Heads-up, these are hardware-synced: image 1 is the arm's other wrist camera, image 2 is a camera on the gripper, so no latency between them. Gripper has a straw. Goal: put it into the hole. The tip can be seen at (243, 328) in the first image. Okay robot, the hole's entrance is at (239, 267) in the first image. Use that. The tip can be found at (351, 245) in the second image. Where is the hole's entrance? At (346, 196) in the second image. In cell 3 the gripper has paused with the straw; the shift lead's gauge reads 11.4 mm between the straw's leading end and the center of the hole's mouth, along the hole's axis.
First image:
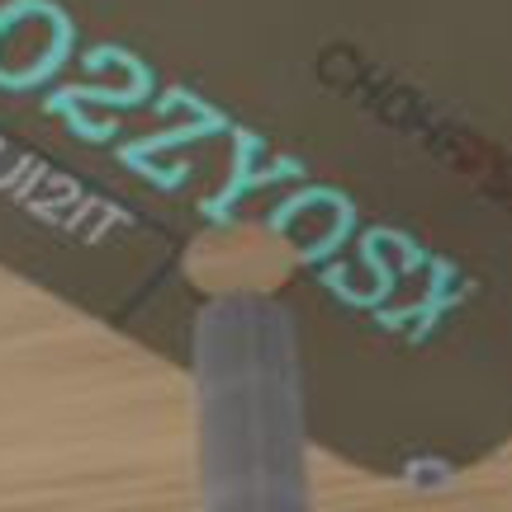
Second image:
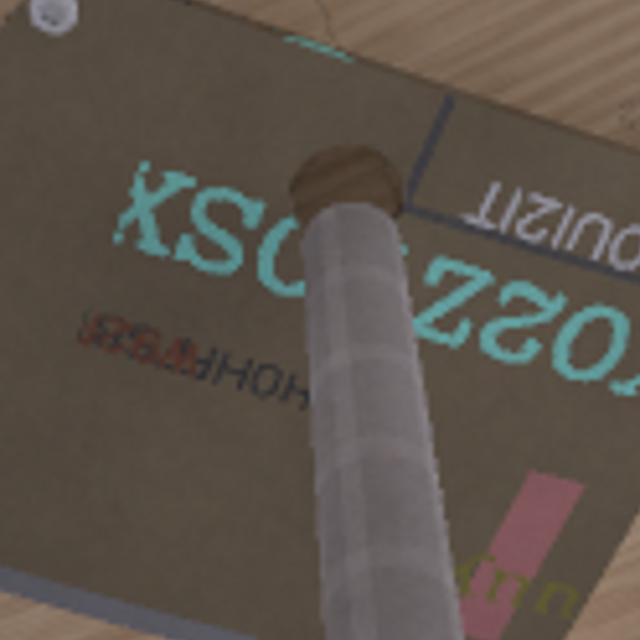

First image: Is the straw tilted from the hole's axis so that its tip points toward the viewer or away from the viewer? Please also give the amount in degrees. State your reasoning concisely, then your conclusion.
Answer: Tip at (243, 328)
20 mm back along its center line: (251, 453)
If it were straight, that would be at (251, 453)
The difference has a component of 0.0 px away from the viewer
At about 7.4 px/mm, that's 0.0 / 7.4 = 0.0 mm
Its rear end leans asin(0.0 / 20) = 0° that way
Answer: 0°

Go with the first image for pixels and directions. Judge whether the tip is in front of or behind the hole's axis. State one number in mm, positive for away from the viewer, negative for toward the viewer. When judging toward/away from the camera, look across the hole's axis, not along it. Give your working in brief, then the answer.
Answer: The first image: tip at (243, 328), hole at (239, 267)
The second image: tip at (351, 245), hole at (346, 196)
Let g be the gap along the axis, d the offset away from the first image's camera, and s the offset to the right in the first image
s ≈ 0.0 mm
In the first image it looks 6.7 mm out along the axis: 0.59 g + 0.81 d = 6.7
In the second image it looks 5.3 mm out along the axis: 0.47 g - 0.85 d + 0.23 s = 5.3
Solving: g = 11.3 mm, d = 0.0 mm
Answer: 0.0
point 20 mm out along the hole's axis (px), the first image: (246, 379)
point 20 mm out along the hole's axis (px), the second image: (355, 285)
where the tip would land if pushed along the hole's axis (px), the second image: (346, 196)
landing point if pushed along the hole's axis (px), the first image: (239, 267)
